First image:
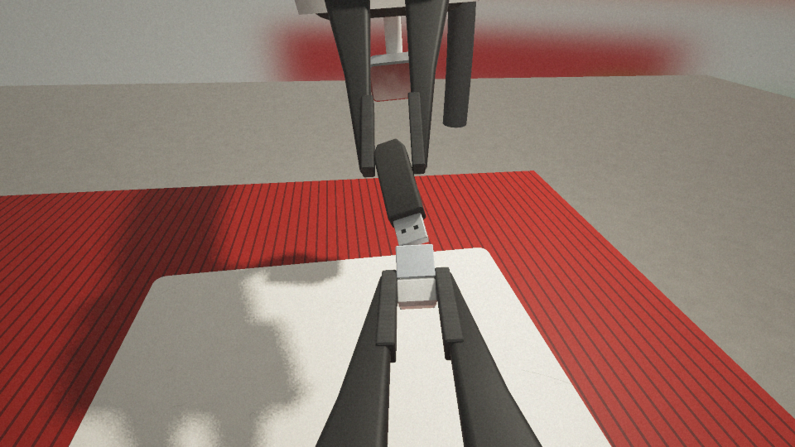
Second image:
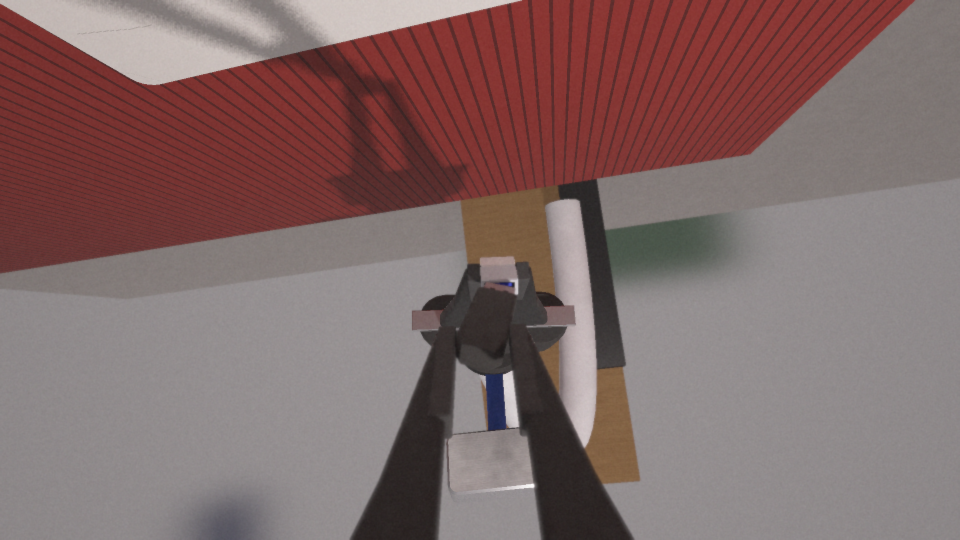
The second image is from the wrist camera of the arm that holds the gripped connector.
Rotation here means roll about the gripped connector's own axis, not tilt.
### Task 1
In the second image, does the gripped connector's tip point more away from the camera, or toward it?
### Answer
Away
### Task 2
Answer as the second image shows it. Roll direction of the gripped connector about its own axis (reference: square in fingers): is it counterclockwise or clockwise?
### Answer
Clockwise
